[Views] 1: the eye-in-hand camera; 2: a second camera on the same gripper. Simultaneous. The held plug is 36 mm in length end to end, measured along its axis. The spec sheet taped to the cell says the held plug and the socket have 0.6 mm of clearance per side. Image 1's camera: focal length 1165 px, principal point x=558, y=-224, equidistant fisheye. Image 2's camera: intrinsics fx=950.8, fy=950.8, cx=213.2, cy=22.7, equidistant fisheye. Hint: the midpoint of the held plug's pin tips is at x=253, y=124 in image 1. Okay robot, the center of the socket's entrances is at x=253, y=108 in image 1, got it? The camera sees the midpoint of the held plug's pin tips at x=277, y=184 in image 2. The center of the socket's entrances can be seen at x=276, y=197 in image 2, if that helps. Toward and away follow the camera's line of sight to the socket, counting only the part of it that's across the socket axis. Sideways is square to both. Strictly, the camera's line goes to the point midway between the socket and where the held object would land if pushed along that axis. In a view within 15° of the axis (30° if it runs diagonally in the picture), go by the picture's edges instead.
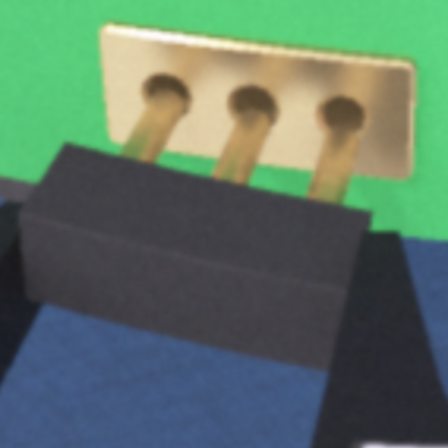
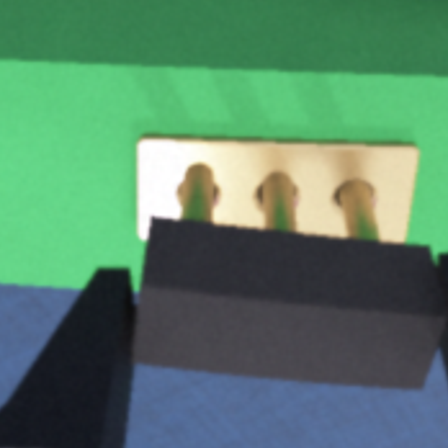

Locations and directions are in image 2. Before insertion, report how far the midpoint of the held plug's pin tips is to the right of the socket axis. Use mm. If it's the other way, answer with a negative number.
0

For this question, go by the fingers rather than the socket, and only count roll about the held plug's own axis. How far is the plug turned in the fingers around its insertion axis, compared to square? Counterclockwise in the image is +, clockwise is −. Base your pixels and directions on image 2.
-11°

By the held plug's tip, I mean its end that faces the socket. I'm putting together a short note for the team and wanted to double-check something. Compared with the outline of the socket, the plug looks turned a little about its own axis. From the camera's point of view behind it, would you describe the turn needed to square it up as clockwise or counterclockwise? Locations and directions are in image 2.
Counterclockwise

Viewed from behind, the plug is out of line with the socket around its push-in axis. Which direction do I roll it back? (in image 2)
Counterclockwise

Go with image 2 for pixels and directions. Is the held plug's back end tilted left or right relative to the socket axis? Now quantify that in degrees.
0 degrees

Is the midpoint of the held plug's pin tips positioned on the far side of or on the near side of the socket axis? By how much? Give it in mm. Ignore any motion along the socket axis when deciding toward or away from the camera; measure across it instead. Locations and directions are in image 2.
near side, 2 mm

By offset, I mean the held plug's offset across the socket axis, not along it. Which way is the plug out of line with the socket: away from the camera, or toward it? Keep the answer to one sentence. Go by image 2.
It is out of line toward the camera.

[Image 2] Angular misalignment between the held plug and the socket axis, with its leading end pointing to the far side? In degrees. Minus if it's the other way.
0
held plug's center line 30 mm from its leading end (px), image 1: x=194, y=265
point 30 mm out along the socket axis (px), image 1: x=192, y=248
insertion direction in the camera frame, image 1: [0.00, -0.27, 0.96]
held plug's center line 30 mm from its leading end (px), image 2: x=286, y=311
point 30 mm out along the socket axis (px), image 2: x=285, y=325
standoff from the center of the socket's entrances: 0 mm
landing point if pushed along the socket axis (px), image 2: x=277, y=183
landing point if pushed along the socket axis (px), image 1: x=253, y=123
